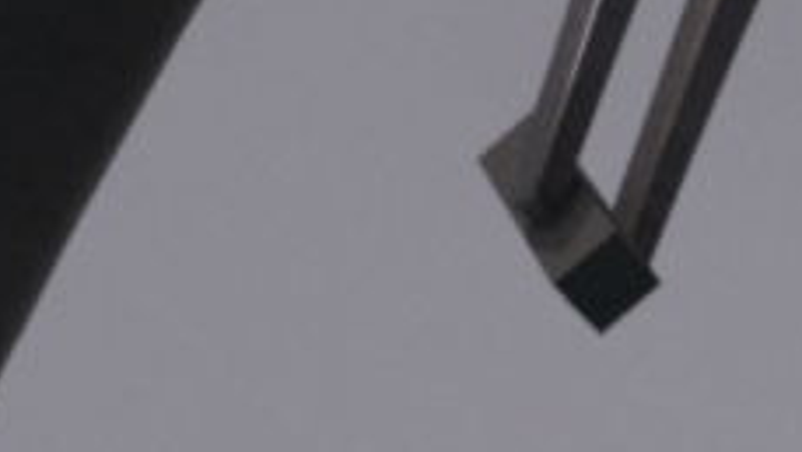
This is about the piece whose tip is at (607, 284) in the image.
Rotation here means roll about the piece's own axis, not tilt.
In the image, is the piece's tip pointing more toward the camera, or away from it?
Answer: toward
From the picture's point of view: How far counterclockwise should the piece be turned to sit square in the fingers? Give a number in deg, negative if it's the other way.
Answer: 9
